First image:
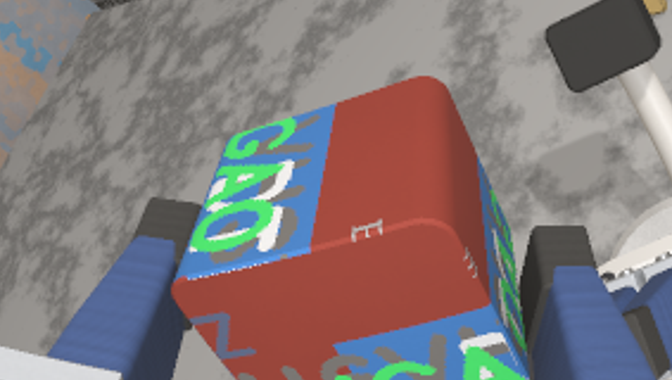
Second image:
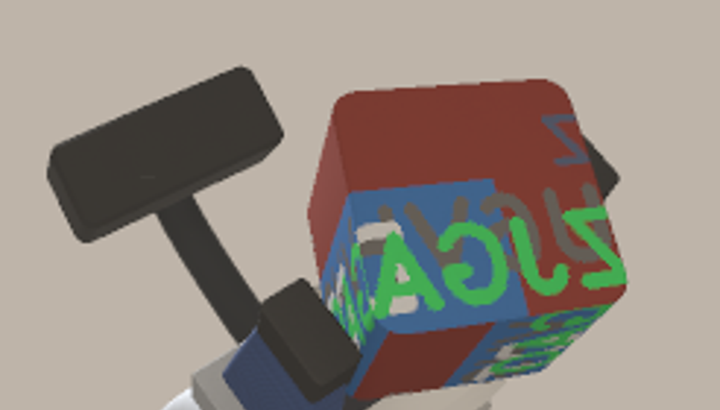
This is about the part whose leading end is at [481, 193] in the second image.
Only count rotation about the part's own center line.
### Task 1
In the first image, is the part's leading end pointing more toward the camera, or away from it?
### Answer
Away
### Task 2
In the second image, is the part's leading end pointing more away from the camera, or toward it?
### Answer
Toward
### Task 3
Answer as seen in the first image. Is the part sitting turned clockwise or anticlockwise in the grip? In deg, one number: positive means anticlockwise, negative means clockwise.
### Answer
26
